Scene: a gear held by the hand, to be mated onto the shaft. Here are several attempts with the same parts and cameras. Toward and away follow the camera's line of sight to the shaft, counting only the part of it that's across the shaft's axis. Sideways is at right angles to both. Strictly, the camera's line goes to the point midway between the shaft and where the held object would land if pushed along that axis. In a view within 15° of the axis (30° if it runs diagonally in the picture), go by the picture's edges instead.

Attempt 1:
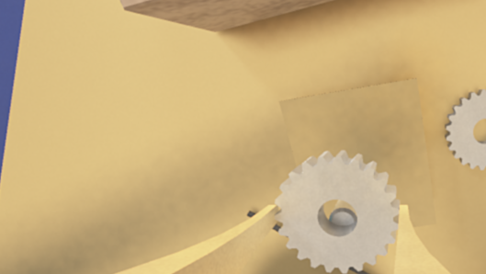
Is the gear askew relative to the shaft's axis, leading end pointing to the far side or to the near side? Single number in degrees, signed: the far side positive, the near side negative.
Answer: 0
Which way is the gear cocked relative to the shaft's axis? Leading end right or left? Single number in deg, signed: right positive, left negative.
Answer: 0
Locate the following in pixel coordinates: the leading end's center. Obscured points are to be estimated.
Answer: (342, 208)
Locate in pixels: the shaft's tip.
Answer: (342, 222)

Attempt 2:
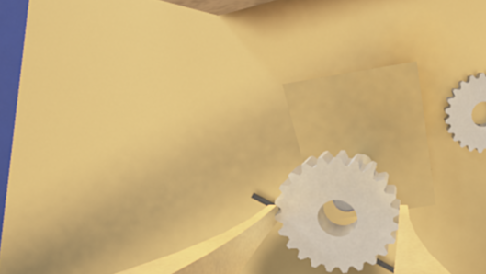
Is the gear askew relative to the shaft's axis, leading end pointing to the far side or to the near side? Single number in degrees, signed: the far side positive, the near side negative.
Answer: 0
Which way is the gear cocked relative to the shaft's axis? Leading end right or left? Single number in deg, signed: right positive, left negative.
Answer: 0
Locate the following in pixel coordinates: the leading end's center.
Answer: (342, 208)
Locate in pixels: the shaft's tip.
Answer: (345, 200)

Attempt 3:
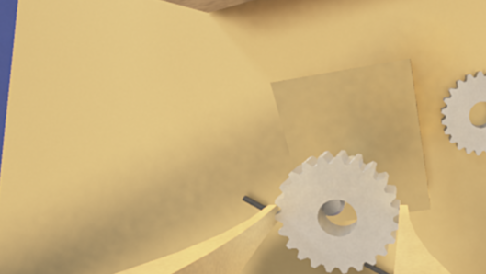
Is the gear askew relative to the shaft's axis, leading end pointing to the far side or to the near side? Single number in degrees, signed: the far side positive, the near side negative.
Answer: +1
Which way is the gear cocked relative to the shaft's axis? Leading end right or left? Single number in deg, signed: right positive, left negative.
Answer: -1
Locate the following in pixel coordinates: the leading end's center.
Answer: (342, 208)
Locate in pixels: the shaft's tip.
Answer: (328, 203)

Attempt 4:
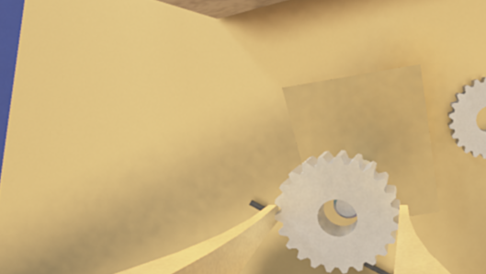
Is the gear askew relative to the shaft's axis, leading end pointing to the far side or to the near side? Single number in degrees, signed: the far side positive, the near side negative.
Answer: 0
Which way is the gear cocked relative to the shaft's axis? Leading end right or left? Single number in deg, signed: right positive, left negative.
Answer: 0
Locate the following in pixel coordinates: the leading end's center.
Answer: (342, 208)
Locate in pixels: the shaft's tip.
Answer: (347, 205)

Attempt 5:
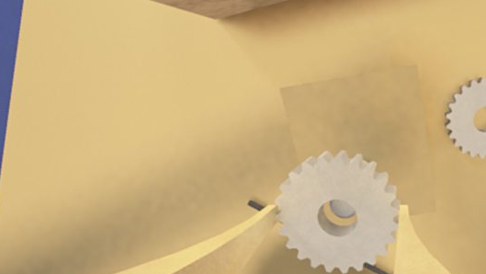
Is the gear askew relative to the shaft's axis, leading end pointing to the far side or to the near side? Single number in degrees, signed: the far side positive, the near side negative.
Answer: 0
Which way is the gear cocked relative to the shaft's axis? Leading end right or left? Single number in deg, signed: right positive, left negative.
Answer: 0
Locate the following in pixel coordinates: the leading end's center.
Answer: (342, 208)
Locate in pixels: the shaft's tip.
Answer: (343, 206)

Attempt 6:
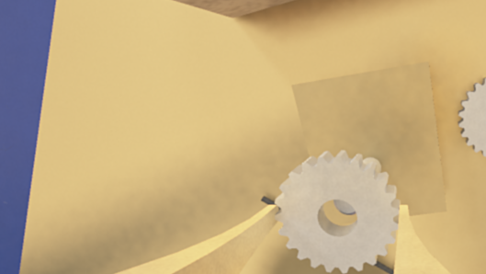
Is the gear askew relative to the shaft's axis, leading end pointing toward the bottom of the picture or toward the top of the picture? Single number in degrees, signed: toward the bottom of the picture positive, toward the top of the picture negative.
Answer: 0
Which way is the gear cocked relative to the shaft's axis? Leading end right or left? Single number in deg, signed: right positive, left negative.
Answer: -4
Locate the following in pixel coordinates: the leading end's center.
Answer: (342, 208)
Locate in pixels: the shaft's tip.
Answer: (347, 202)

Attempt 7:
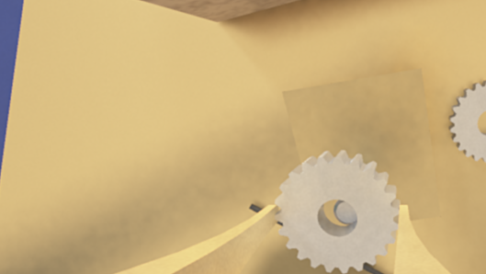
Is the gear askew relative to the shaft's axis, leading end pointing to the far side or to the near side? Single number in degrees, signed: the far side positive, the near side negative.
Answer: 0
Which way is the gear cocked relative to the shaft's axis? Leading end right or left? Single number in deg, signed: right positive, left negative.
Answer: 0
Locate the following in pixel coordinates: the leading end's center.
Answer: (342, 208)
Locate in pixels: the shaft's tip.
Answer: (347, 212)
